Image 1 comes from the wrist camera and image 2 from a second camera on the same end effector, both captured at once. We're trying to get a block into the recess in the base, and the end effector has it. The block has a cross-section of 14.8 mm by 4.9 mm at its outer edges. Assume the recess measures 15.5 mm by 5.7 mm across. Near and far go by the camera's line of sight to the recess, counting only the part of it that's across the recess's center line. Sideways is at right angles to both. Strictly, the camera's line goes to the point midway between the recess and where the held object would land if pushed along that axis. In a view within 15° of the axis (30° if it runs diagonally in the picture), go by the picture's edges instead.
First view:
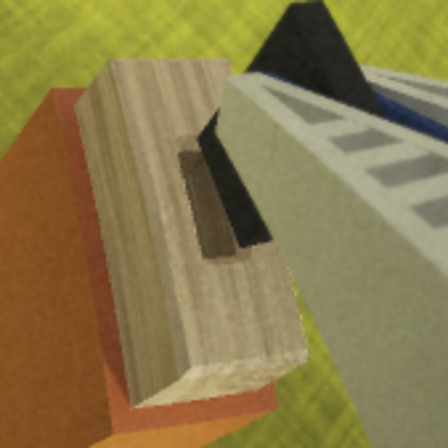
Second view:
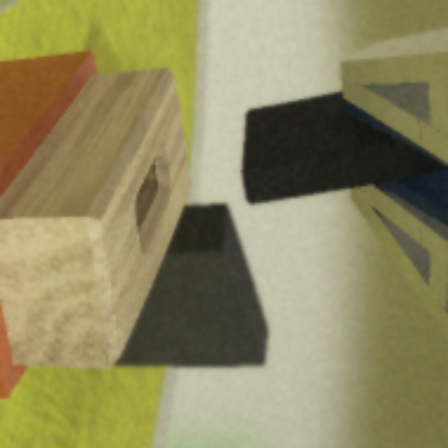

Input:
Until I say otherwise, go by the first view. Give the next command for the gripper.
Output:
Swing the block's back end 5° down in the image, pivoting on its tip. Twist it 5° clockwise, as seen from its back end. Move the block 1.0 mm up in the image and 9.7 mm away from the camera. Then push it straight in.
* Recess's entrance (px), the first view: (212, 197)
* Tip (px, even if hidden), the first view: (232, 190)
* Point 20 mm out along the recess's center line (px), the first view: (295, 116)
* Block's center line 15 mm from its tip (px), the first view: (294, 113)
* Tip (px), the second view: (245, 155)
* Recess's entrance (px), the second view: (154, 196)
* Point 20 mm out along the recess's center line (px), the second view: (301, 185)
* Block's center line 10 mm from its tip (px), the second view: (326, 141)
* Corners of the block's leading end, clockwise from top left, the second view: (245, 113), (250, 140), (245, 201), (240, 172)
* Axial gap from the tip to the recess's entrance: 14.1 mm
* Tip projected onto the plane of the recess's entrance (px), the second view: (136, 164)
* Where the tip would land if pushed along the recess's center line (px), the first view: (174, 243)
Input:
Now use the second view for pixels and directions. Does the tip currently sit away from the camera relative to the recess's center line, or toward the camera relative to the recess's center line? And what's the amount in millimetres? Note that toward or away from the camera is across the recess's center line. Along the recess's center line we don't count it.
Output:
Toward, 8.7 mm
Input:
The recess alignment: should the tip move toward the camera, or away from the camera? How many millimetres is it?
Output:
Away, 8.7 mm
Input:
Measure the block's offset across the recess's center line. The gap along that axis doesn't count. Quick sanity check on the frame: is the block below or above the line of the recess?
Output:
Above
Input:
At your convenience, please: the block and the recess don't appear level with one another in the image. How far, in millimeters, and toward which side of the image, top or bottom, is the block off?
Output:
Toward the top, 4.3 mm
